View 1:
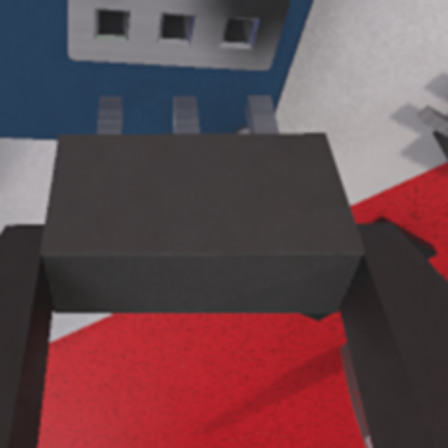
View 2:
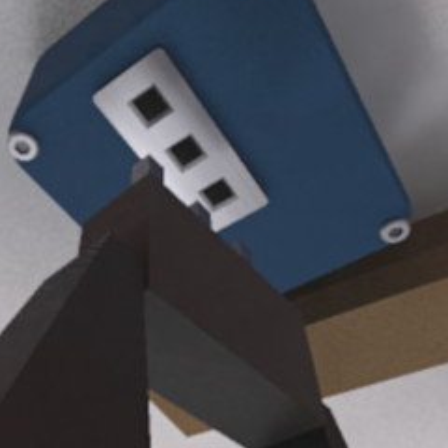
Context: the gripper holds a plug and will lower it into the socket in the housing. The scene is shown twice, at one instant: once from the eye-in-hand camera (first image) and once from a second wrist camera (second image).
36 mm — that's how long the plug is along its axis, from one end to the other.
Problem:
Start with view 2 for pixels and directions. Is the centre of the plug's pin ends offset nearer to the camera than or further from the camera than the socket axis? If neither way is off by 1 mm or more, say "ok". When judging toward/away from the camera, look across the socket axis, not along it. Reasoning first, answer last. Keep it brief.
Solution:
View 2: leading end at [195, 211], socket at [186, 153]
View 1: leading end at [184, 104], socket at [176, 29]
Let g be the gap along the axis, d the offset away from view 2's camera, and s the offset to the right in view 2
s ≈ 1.2 mm
In view 2 it looks 9.7 mm out along the axis: 0.5 g + 0.86 d - 0.01 s = 9.7
In view 1 it looks 12.0 mm out along the axis: 0.53 g - 0.61 d + 0.59 s = 12.0
Solving: g = 20.6 mm, d = -0.7 mm
Answer: ok

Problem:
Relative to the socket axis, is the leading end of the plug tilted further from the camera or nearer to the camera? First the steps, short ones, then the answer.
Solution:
If it were straight, the plug would be seen about 36° from end-on
It's seen about 38° from end-on
Its tail end leans 38 - 36 = 2° further from the camera, so its leading end points nearer to the camera
Answer: nearer

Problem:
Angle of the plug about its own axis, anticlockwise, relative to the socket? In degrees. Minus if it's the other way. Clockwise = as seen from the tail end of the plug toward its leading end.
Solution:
6
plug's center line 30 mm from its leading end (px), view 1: [195, 250]
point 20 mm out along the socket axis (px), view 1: [185, 95]
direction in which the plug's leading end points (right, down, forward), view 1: [0.01, -0.73, 0.68]
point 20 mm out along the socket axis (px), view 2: [188, 213]
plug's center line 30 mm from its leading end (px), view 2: [206, 351]
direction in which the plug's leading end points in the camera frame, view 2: [0.01, -0.73, 0.68]
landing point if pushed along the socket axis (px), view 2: [192, 150]
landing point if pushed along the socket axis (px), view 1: [174, 36]
